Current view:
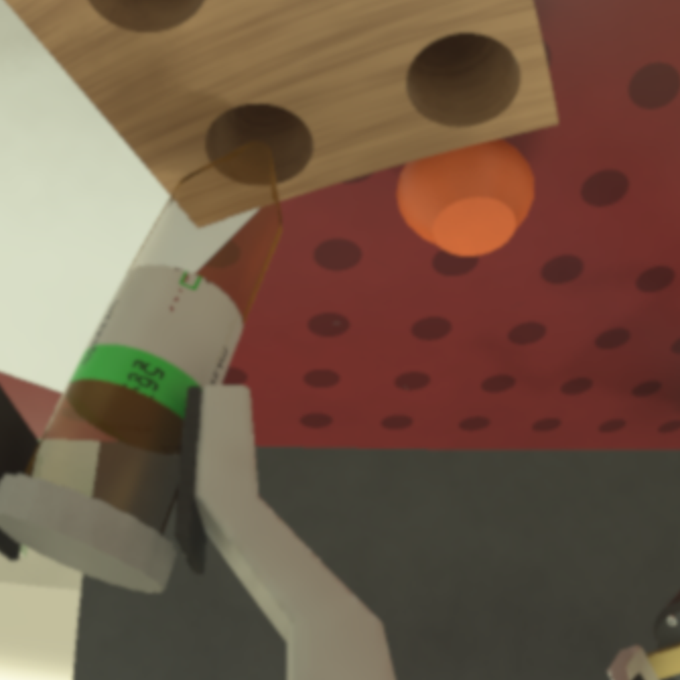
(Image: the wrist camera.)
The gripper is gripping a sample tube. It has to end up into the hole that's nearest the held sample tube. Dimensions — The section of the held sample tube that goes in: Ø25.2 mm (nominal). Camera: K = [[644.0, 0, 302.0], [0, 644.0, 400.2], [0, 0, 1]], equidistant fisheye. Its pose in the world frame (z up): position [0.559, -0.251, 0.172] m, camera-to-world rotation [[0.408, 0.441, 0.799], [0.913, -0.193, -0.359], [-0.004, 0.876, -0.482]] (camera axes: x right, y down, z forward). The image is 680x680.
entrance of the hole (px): [258, 146]
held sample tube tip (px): [259, 151]
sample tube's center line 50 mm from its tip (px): [180, 309]
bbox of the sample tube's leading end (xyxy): [246, 141, 271, 161]
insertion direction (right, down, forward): [0.00, -0.88, 0.48]
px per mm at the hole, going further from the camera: 3.2
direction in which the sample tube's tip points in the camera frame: [0.26, -0.84, 0.48]
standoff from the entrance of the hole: 1.9 mm
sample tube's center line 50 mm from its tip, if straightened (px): [246, 318]
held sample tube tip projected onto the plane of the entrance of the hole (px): [259, 146]

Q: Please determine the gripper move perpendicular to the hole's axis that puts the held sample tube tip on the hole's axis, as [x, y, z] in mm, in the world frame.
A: [0.0, -0.1, 0.0]

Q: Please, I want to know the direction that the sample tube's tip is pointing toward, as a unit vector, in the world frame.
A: [0.12, 0.23, -0.97]

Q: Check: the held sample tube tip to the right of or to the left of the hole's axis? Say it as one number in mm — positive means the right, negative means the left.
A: 0.1

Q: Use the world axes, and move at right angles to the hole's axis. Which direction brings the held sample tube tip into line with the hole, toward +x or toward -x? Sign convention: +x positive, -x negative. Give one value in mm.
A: 0.0

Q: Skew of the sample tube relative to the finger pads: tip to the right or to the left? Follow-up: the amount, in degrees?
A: right, 15 degrees
